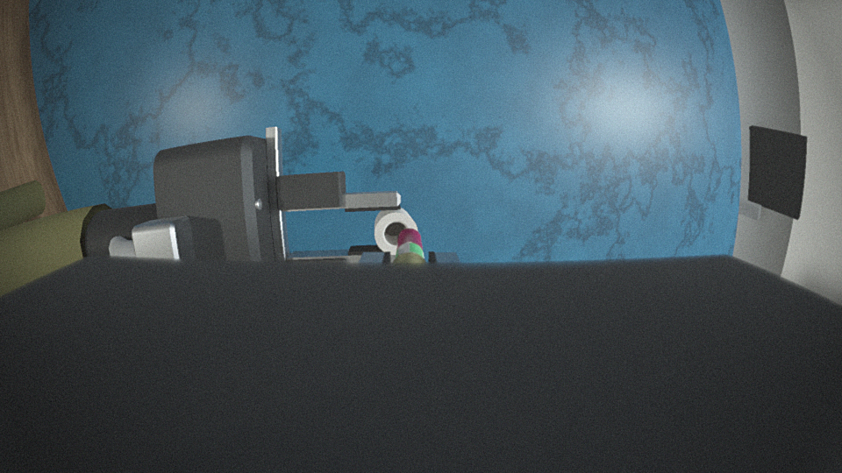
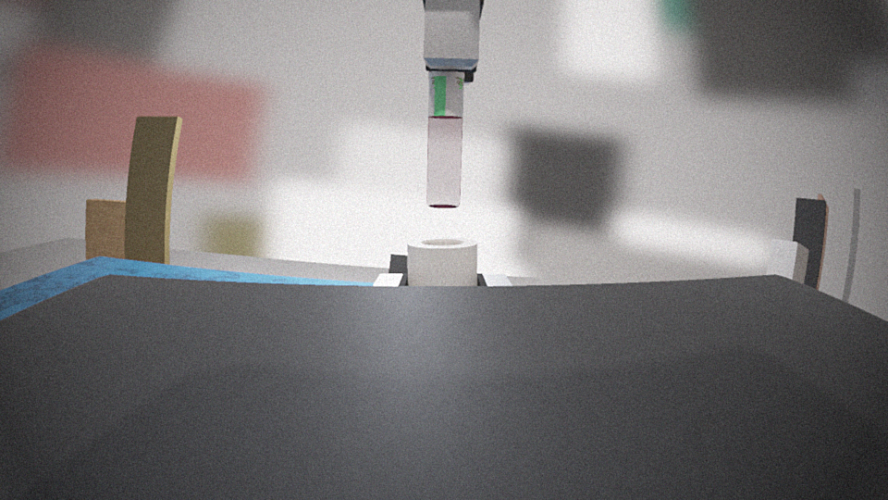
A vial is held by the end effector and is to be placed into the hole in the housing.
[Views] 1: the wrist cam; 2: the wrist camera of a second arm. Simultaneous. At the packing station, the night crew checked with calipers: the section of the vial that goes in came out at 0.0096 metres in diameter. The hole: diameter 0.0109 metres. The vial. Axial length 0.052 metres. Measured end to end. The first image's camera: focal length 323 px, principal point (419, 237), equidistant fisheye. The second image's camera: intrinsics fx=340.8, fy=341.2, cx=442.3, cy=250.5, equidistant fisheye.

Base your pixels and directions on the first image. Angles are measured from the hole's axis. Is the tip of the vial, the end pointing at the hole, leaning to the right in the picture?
Yes

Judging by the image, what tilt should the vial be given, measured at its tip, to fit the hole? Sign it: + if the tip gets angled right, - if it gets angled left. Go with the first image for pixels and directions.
-6°

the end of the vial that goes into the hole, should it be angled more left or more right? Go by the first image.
left

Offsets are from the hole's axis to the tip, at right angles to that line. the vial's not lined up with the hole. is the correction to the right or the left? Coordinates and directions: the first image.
to the left

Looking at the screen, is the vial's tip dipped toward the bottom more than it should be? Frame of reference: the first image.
No
